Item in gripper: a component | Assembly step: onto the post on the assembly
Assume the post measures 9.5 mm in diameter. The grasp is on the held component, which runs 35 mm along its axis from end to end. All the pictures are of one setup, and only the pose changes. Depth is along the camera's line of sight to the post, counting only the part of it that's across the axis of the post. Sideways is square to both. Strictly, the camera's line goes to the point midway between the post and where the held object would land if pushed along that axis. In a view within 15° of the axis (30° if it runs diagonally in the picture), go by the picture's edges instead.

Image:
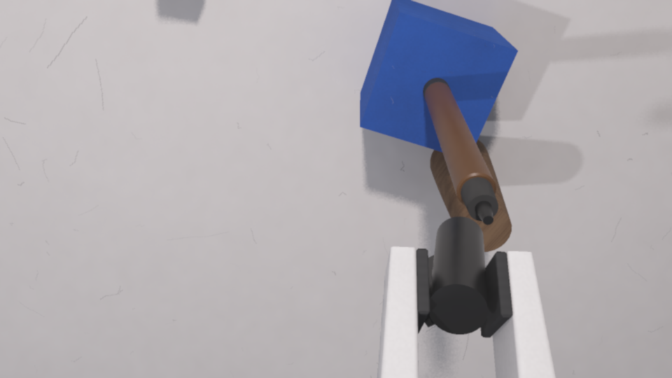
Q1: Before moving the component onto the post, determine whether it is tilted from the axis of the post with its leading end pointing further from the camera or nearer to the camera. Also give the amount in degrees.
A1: Further, 9 deg

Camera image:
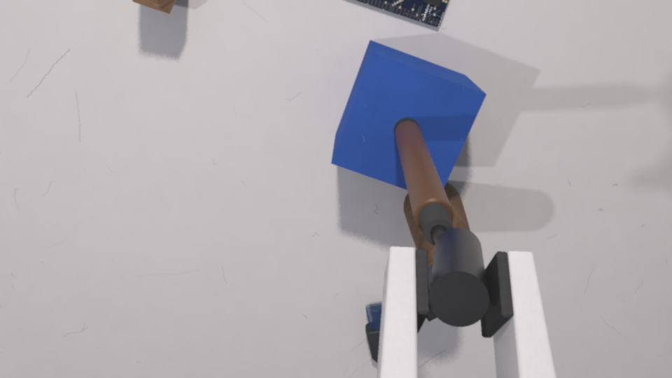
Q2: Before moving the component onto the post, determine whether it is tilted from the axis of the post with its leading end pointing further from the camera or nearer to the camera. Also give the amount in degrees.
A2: Further, 12 deg
